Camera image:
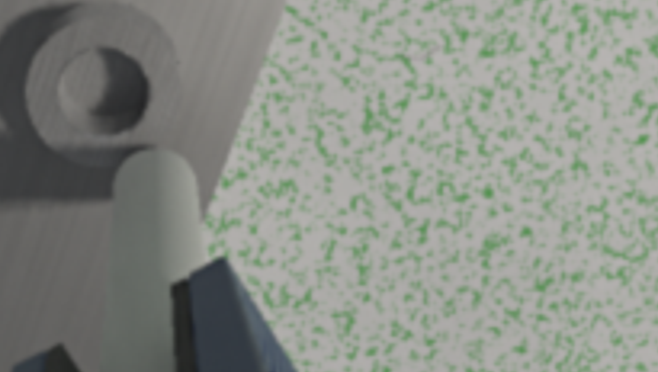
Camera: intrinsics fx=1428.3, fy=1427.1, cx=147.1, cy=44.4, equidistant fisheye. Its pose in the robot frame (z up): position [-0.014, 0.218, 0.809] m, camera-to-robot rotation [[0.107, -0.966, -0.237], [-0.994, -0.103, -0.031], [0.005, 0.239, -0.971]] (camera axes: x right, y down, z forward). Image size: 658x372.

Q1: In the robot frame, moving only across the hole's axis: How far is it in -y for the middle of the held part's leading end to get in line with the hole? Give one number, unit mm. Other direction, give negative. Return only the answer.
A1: -8.4
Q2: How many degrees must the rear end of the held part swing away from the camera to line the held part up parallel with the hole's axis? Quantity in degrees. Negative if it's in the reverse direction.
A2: 3
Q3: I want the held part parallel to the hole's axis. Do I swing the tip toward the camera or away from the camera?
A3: toward
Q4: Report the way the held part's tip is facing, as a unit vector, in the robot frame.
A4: [-0.06, -0.01, -1.00]
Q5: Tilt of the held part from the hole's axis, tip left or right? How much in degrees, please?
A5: 0°
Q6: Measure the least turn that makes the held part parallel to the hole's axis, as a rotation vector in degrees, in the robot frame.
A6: [1, -3, 0]
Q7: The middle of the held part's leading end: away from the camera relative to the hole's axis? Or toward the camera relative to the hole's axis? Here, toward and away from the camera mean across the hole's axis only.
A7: away
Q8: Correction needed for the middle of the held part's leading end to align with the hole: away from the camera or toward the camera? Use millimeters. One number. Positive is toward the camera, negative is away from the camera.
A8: 12.7
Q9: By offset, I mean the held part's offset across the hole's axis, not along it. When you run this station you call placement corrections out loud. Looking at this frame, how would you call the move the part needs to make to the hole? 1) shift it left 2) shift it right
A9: 1
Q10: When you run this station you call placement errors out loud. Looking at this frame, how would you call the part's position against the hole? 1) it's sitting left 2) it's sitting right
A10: 2
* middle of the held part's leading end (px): (155, 188)
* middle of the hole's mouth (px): (103, 93)
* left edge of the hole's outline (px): (57, 92)
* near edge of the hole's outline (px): (104, 49)
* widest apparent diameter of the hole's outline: 92 px
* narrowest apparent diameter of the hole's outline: 88 px
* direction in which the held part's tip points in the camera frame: [0.00, -0.18, 0.98]
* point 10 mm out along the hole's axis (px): (101, 114)
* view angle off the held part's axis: 16°
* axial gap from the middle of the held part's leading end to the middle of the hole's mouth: 2.4 mm
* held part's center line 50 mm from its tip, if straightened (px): (160, 347)
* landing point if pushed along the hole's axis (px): (155, 182)
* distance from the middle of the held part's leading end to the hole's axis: 14.7 mm
